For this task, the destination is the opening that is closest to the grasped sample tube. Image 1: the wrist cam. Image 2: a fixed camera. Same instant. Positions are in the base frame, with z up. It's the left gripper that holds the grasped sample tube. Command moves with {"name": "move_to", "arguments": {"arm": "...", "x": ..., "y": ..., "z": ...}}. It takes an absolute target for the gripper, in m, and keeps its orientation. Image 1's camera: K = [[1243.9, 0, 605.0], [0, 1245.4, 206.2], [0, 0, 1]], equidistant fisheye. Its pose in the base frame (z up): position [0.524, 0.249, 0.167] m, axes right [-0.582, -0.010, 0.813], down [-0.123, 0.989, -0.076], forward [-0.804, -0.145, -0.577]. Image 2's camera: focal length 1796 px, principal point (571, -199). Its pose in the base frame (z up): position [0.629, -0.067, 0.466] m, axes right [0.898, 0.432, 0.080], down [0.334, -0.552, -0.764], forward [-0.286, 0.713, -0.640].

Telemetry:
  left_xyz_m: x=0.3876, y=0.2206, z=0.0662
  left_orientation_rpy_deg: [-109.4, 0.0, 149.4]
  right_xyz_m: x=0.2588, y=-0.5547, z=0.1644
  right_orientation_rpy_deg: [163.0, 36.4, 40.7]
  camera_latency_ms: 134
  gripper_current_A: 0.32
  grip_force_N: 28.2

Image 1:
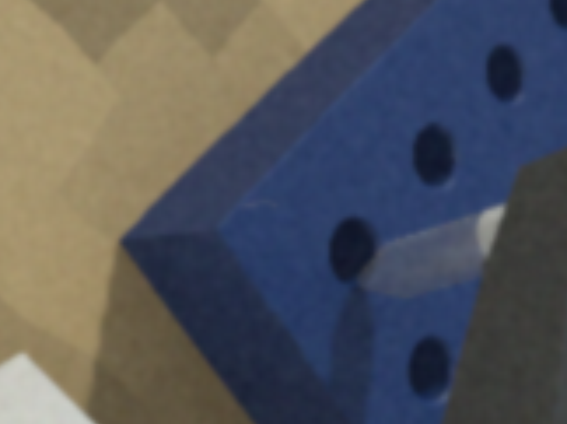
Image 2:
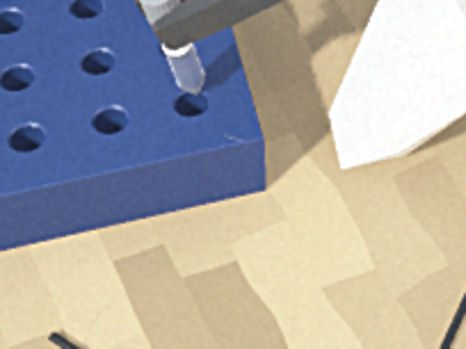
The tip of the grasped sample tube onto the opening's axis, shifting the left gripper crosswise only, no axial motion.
{"name": "move_to", "arguments": {"arm": "left", "x": 0.3887, "y": 0.2165, "z": 0.0662}}
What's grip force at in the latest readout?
28.2 N
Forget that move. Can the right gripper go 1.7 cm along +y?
{"name": "move_to", "arguments": {"arm": "right", "x": 0.2588, "y": -0.5377, "z": 0.1644}}
